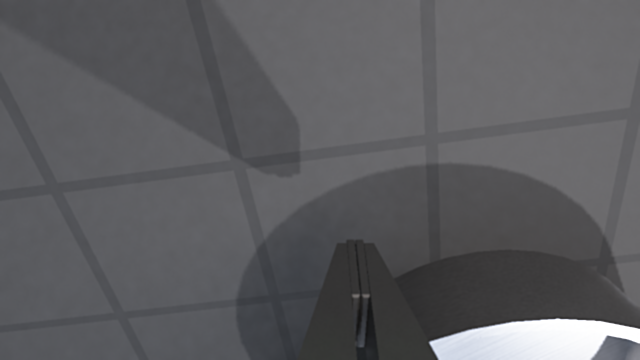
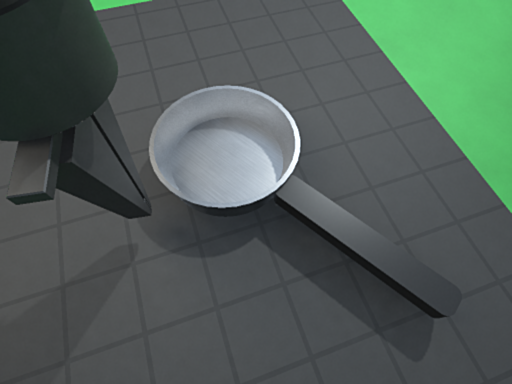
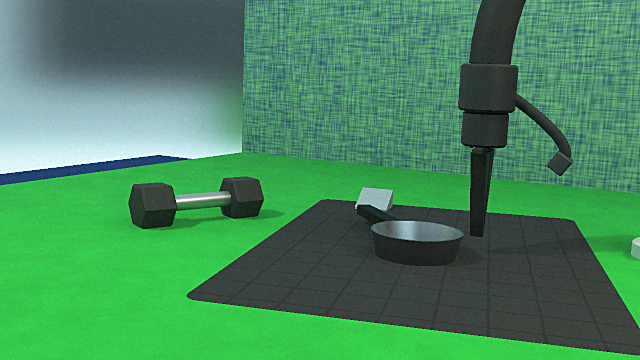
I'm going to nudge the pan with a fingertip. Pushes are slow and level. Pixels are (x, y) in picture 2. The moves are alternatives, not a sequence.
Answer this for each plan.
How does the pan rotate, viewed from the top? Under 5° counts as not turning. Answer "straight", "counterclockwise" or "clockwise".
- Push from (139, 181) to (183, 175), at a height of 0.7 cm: straight
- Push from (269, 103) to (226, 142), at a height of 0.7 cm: counterclockwise
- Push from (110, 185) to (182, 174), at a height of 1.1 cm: straight
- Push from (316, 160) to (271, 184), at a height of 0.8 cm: clockwise
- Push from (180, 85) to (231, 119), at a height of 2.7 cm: clockwise
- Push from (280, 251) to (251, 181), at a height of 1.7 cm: straight
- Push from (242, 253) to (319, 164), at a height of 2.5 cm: counterclockwise
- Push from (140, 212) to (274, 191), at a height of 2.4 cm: counterclockwise
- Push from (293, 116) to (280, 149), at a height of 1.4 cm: clockwise
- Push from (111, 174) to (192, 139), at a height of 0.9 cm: clockwise
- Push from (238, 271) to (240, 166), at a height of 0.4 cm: straight
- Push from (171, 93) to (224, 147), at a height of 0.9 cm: straight
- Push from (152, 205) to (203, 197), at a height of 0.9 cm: counterclockwise
